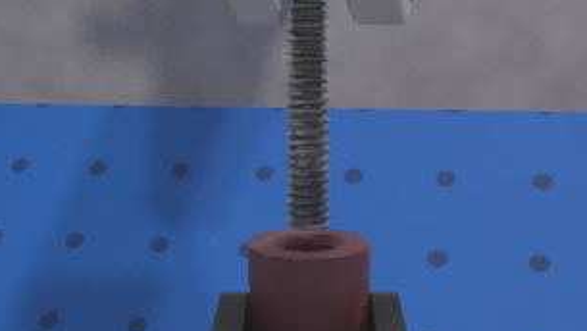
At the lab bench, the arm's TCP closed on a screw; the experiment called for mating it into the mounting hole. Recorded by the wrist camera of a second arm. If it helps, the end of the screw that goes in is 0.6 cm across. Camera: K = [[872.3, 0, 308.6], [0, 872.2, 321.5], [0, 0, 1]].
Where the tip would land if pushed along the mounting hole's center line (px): [308, 238]
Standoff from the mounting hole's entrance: 1.9 mm
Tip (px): [308, 225]
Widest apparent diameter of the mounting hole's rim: 55 px
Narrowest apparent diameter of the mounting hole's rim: 14 px
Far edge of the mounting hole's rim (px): [309, 235]
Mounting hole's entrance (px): [309, 242]
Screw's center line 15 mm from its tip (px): [308, 113]
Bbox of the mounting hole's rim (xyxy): [281, 235, 336, 249]
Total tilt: 0°
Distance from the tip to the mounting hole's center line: 2.1 mm
